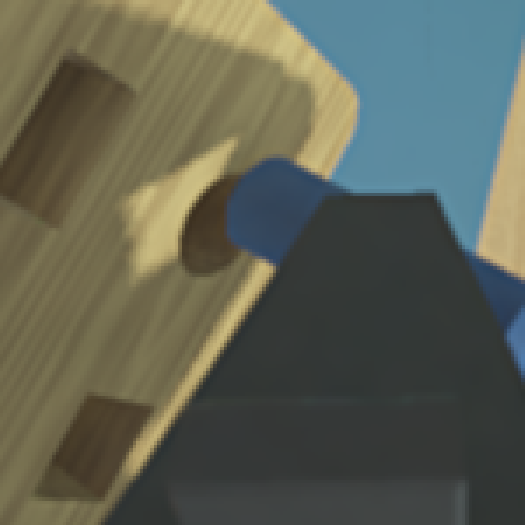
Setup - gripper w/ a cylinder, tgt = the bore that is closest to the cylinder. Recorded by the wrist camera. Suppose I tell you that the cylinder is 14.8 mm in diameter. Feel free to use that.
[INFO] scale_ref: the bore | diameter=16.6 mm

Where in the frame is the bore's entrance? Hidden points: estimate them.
[220, 225]

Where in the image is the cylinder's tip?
[254, 197]

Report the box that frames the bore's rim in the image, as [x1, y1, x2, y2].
[178, 172, 258, 276]

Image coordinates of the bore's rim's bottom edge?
[193, 275]

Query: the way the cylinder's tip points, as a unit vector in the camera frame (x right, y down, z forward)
[-0.79, -0.39, 0.48]

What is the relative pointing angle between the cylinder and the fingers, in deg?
52

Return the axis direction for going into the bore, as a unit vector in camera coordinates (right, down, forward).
[-0.81, -0.37, 0.46]

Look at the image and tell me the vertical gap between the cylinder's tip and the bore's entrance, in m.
0.002

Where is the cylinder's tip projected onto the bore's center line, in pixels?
[229, 230]

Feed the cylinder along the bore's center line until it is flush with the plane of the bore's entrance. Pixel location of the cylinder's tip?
[244, 192]

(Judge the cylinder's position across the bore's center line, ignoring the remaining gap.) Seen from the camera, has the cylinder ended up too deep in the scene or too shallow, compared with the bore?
Too deep

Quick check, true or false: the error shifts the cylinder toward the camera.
False

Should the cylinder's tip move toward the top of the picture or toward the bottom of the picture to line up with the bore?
Down

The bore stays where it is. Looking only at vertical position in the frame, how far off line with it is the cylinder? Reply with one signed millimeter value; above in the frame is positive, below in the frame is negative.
+6 mm

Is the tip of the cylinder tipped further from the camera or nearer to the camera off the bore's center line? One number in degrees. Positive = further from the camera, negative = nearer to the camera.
1

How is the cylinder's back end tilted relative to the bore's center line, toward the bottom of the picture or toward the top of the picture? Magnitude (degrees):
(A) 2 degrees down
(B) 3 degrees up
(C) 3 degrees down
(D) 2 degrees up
A

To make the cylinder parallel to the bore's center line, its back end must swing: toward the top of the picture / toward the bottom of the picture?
Up
